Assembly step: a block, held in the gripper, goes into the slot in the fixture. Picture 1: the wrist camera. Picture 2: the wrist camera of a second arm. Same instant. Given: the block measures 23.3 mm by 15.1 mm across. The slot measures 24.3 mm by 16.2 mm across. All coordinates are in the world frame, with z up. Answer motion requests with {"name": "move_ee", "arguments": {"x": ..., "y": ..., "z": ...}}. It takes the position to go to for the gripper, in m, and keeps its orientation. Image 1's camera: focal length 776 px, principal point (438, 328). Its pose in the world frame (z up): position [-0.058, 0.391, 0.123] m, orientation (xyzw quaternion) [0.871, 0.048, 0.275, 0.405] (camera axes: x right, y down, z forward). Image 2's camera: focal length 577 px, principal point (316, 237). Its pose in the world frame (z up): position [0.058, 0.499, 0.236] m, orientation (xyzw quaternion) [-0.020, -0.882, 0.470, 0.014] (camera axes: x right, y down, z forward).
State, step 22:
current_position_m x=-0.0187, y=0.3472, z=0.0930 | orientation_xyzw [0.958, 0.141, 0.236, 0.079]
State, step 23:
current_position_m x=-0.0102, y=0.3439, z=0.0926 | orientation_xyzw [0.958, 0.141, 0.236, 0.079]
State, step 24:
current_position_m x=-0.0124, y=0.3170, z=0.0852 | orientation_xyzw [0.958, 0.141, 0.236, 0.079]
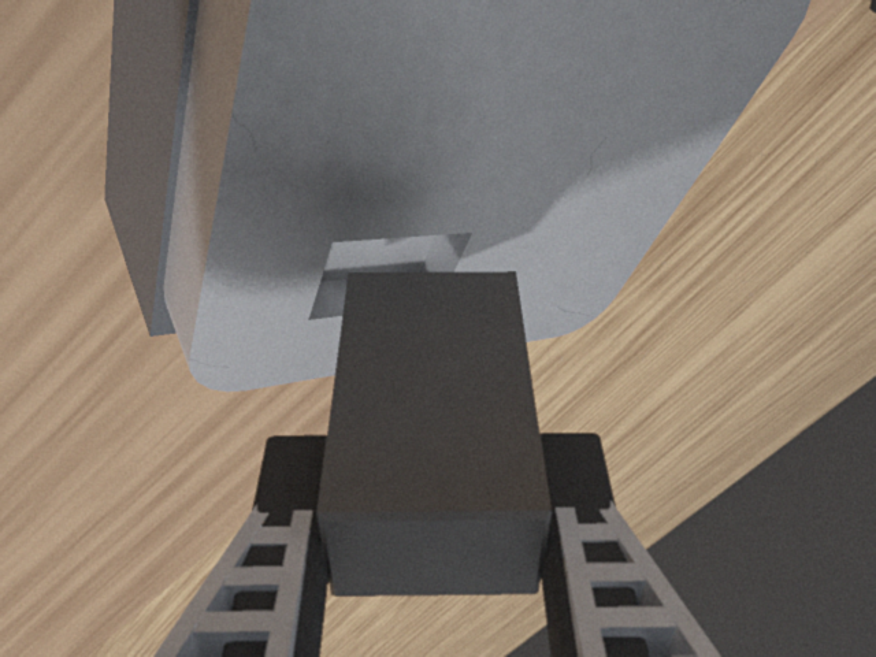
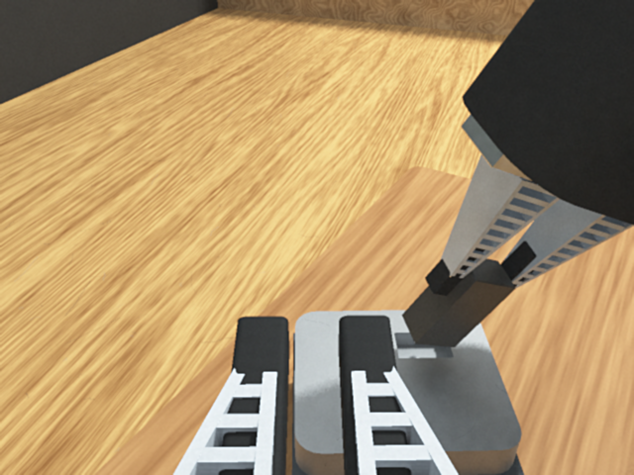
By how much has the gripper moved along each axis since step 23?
x=-0.0022, y=-0.0269, z=-0.0074

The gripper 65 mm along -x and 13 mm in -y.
{"name": "move_ee", "arguments": {"x": -0.0774, "y": 0.3040, "z": 0.0852}}

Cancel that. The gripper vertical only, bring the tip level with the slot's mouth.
{"name": "move_ee", "arguments": {"x": -0.0124, "y": 0.3170, "z": 0.0736}}

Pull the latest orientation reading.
[0.958, 0.141, 0.236, 0.079]
